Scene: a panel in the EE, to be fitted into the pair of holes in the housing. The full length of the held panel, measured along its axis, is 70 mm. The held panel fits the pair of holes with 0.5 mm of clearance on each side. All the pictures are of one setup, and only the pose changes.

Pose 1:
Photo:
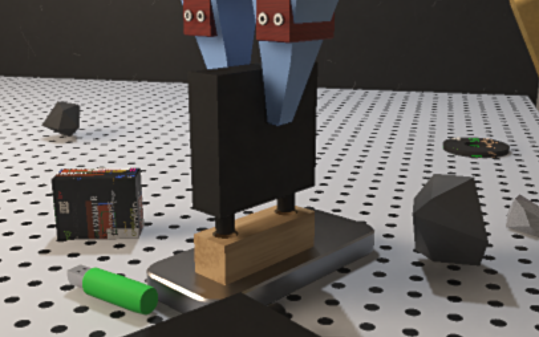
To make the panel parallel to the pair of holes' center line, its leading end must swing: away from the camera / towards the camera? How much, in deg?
0 deg
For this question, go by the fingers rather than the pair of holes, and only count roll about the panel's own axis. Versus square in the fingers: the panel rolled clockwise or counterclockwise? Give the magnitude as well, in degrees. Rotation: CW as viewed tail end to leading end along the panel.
0 deg
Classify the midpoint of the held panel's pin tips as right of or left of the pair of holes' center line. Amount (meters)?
0.000 m
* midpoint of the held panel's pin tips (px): (257, 220)
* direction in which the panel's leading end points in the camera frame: [0.00, 0.96, 0.29]

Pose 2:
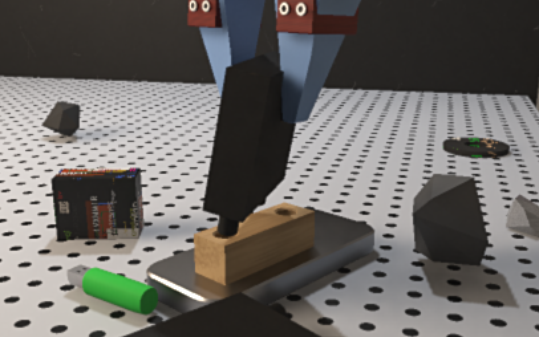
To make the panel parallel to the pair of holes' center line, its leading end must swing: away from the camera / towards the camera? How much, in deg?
towards, 4 deg
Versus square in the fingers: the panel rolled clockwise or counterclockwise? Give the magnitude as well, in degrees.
counterclockwise, 27 deg
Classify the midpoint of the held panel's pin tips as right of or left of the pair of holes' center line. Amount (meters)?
left, 0.007 m
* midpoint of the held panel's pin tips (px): (242, 216)
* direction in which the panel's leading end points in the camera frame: [-0.18, 0.92, 0.35]

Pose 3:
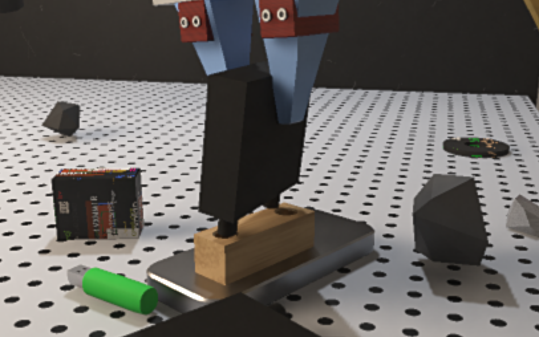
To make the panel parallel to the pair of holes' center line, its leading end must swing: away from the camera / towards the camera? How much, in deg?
towards, 4 deg
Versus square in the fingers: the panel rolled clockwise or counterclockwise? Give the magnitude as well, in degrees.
counterclockwise, 15 deg
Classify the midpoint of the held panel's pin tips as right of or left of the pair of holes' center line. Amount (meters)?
left, 0.003 m
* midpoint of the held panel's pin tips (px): (249, 218)
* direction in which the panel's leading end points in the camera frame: [-0.10, 0.93, 0.36]

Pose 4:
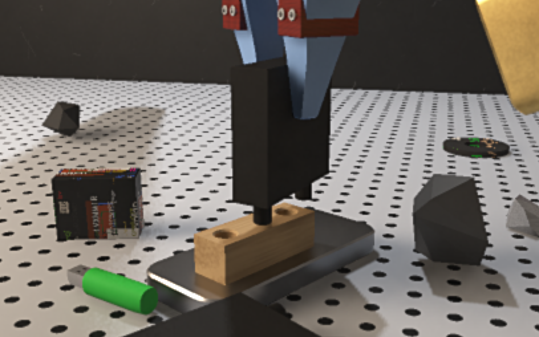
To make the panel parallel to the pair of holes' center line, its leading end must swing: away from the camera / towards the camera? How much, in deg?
0 deg
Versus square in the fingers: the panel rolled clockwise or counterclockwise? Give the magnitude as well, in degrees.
counterclockwise, 30 deg
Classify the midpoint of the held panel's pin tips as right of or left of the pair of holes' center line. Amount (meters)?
right, 0.012 m
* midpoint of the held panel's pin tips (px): (284, 209)
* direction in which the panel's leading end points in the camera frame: [0.00, 0.96, 0.29]

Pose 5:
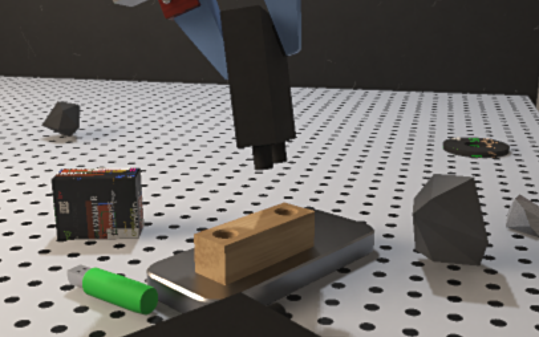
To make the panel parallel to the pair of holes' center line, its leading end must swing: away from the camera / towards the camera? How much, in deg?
away, 12 deg
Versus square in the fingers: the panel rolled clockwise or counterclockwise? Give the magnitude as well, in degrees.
counterclockwise, 2 deg
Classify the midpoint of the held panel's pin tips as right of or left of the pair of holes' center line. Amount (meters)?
right, 0.007 m
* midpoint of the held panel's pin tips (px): (272, 166)
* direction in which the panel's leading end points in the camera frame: [0.12, 0.99, 0.08]

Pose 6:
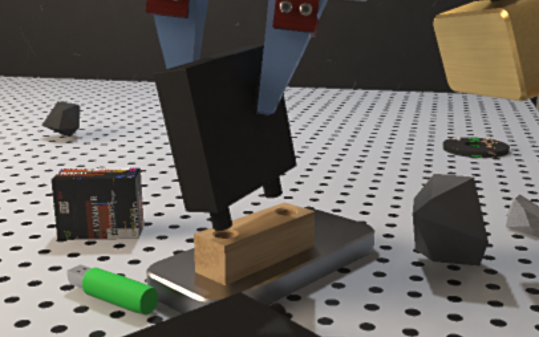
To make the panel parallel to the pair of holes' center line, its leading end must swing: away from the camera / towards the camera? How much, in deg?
away, 1 deg
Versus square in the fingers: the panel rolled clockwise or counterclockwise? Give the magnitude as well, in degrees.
clockwise, 27 deg
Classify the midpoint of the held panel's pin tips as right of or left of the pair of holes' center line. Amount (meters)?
left, 0.003 m
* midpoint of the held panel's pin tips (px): (249, 210)
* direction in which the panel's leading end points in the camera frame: [0.19, 0.94, 0.27]

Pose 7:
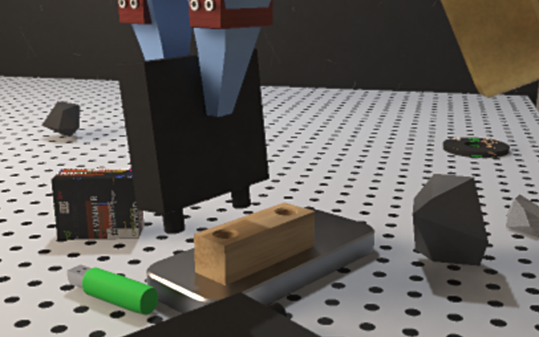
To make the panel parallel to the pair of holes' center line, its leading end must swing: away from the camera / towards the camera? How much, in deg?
away, 4 deg
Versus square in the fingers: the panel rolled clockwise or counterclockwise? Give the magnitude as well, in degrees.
counterclockwise, 2 deg
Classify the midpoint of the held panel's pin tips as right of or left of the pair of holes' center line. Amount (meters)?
left, 0.021 m
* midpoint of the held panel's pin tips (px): (210, 218)
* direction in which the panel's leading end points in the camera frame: [0.10, 0.97, 0.23]

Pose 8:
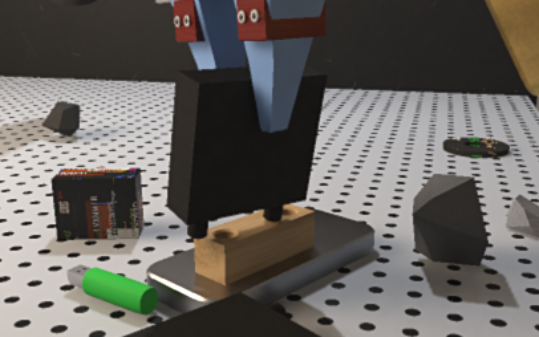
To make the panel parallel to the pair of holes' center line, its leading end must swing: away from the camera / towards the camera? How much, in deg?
towards, 8 deg
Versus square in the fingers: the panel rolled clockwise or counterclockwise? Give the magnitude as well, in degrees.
0 deg
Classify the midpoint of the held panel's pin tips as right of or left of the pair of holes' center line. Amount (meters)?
left, 0.009 m
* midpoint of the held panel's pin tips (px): (236, 226)
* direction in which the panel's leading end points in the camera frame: [-0.12, 0.90, 0.41]
